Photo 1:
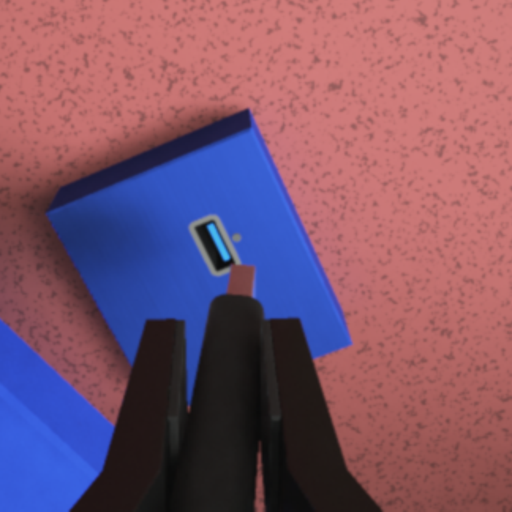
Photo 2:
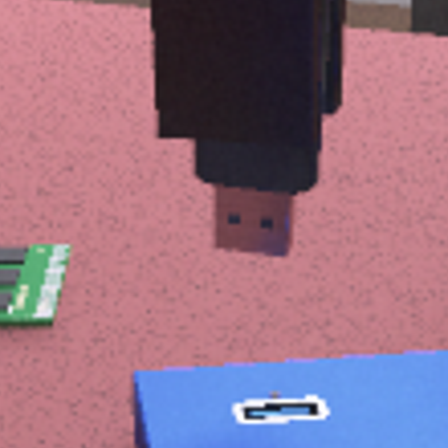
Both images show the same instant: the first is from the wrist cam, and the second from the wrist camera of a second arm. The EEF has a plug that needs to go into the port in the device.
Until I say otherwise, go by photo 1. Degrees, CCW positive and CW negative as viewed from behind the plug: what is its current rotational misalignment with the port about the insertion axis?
-24°
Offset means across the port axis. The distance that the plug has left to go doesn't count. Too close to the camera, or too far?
Too close.
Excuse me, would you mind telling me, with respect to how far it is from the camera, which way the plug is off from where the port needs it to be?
Too near the camera
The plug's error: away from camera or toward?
Toward the camera.
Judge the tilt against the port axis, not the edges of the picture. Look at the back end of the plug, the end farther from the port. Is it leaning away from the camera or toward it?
Away
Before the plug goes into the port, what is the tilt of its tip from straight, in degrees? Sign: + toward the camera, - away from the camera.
+3°
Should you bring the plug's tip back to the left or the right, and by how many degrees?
The left, 7°
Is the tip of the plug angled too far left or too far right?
Too far right
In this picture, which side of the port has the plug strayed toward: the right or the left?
It has strayed toward the right.
